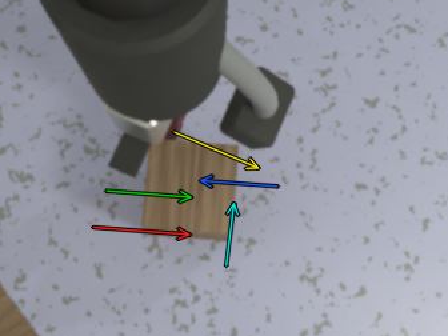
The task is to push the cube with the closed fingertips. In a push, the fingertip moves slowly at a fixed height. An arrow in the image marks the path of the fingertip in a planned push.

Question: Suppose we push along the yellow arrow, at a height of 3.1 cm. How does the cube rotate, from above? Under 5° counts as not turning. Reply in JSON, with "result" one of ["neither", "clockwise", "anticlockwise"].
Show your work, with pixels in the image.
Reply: The push goes from [174, 132] to [257, 167].
In the image, it goes mostly right.
The center of mass is at [192, 193].
The push's line passes above the center of mass.
Pushing right, above the center of mass, turns it clockwise.
Answer: {"result": "clockwise"}
